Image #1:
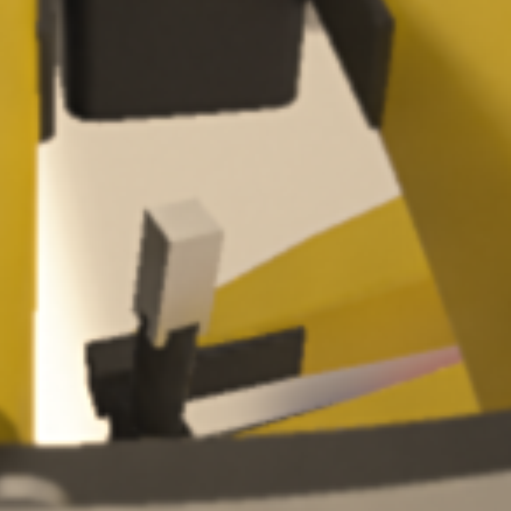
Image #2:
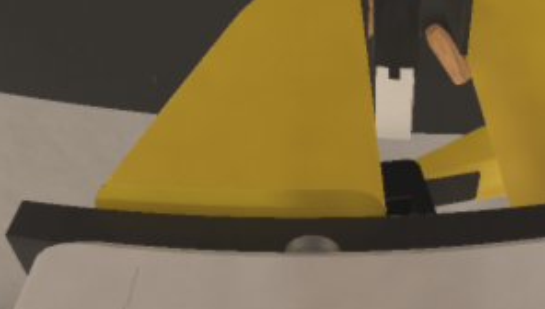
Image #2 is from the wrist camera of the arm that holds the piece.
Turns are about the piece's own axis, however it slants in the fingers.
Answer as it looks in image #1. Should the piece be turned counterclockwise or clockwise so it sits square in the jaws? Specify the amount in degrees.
Clockwise, 10°
